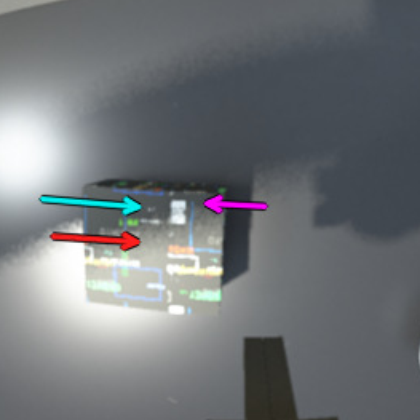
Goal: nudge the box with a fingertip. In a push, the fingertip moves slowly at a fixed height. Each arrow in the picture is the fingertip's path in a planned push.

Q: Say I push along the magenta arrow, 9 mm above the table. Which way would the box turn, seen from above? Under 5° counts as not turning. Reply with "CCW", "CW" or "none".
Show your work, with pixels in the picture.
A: The push goes from (264, 206) to (207, 203).
In the picture, it goes mostly left.
The center of mass is at (158, 242). Projected to the push's height, it's at (162, 237).
The push's line passes above the center of mass.
Pushing left, above the center of mass, turns it counterclockwise.
Answer: CCW
